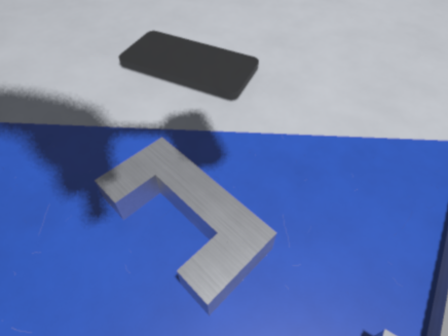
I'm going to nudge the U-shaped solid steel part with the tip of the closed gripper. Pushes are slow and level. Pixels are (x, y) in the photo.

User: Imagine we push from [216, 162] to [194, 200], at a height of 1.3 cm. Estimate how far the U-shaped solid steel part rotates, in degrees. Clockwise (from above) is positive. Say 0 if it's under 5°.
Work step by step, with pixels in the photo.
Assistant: In the photo, it goes mostly down.
The center of mass is at [188, 208].
The push's line passes through the center of mass.
Pushing down, through the center of mass, slides it with almost no turn.
Answer: 0
